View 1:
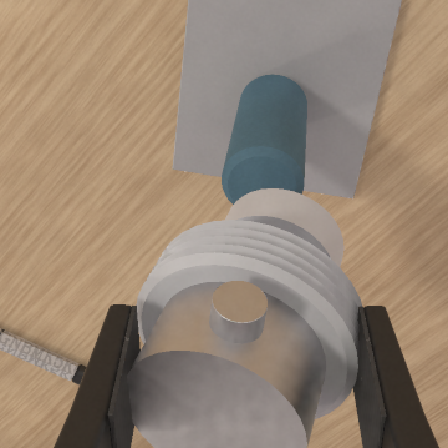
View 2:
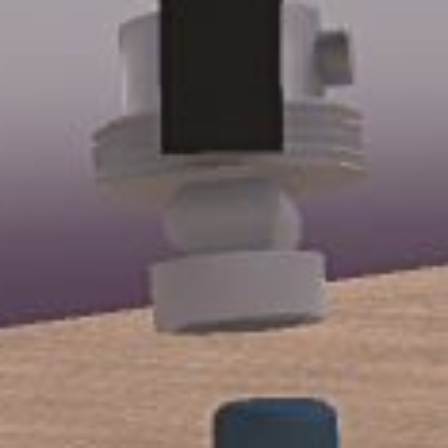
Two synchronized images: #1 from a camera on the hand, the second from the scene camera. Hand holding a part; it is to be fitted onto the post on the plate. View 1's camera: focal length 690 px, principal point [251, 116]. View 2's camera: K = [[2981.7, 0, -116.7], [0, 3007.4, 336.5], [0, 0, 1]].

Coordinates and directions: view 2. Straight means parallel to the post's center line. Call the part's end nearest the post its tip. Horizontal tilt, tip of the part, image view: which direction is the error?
Right
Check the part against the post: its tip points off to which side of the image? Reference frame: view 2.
Right
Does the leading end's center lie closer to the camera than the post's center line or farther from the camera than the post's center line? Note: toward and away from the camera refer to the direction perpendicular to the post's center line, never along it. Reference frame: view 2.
Closer
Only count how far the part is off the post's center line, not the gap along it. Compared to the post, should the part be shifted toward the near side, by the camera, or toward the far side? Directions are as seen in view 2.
Toward the far side, 6.1 mm.
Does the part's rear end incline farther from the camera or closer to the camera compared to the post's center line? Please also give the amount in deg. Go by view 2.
Farther, 11°
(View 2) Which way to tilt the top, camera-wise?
Toward the camera.
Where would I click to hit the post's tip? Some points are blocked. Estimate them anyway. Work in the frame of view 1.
[262, 186]
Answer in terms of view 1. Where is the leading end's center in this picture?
[283, 238]
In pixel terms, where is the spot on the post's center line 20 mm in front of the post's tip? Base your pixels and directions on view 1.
[255, 235]
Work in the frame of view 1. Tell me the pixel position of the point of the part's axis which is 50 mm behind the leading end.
[213, 419]
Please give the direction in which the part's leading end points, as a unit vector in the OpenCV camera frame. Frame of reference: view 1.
[0.28, -0.48, 0.83]
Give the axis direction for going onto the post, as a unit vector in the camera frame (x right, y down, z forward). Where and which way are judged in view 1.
[0.09, -0.46, 0.89]
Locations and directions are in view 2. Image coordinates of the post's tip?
[274, 403]
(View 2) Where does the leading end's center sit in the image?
[240, 325]
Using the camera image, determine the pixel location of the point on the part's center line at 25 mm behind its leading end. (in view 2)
[229, 174]
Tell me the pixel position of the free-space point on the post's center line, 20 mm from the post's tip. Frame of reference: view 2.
[270, 283]
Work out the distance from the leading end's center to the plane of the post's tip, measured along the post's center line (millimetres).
13.9 mm
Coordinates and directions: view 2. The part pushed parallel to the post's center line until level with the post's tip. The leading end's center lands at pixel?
[243, 409]
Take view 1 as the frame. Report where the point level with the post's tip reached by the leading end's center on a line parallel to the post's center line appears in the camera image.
[286, 204]
